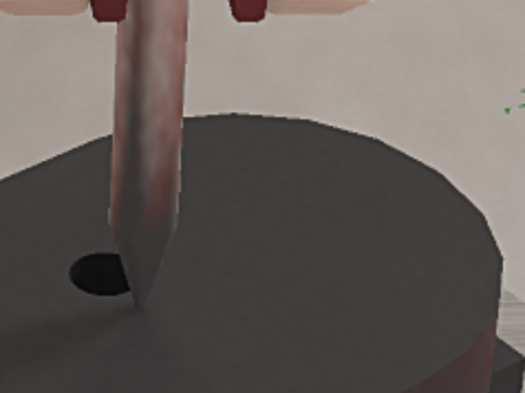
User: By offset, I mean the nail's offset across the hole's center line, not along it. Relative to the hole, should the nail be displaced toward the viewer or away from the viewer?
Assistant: Away from the viewer
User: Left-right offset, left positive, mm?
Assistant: -1.9 mm
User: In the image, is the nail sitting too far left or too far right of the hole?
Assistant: Right
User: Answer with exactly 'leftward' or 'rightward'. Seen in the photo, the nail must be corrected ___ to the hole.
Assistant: leftward
